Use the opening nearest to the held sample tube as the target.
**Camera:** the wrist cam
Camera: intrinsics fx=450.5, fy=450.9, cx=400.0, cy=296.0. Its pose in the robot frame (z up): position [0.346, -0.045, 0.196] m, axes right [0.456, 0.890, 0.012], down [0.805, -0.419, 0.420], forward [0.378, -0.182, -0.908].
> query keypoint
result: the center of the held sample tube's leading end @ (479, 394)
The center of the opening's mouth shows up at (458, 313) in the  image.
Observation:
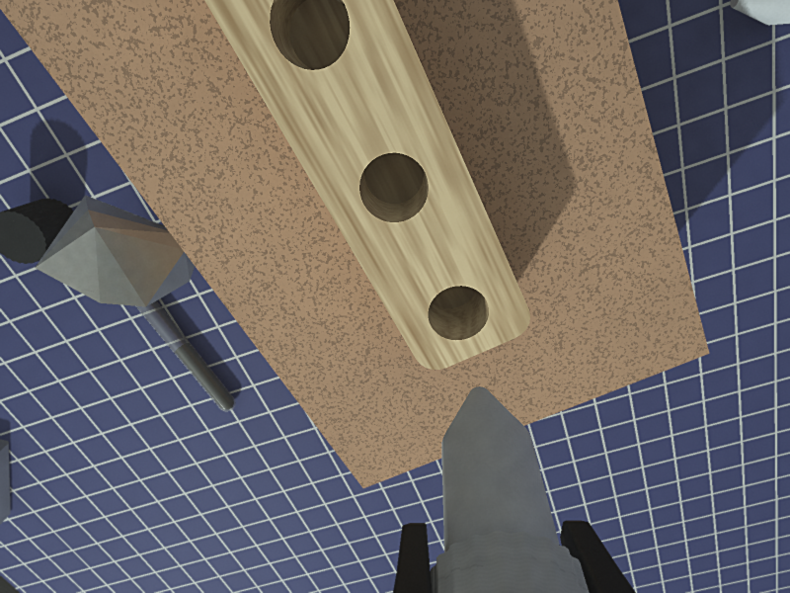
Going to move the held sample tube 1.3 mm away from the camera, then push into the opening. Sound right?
Not yet. That move goes the wrong way. Tilt the held sample tube's rear end 5° right, pivoting on its tip. Shift the held sample tube 1.3 mm towards the camera. Then push it straight in.
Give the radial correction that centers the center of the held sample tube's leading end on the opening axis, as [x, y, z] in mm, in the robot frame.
[-1.2, 0.7, 0.0]
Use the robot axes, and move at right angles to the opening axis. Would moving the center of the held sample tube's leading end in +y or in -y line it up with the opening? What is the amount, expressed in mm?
0.7 mm +y
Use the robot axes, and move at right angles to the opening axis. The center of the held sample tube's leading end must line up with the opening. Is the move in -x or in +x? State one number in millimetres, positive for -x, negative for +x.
1.2
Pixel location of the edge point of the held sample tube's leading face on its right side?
(488, 392)
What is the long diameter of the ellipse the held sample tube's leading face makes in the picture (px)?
20
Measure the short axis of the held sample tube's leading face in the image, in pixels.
15
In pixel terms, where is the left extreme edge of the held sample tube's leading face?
(469, 396)
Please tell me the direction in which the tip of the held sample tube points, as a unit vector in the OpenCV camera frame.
[0.06, -0.46, 0.88]
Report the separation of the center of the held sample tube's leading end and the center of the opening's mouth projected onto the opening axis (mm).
35.8
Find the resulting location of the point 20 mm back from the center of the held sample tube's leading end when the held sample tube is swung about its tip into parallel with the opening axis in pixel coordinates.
(498, 463)
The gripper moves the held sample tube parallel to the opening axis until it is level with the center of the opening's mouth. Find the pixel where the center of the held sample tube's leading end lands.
(458, 317)
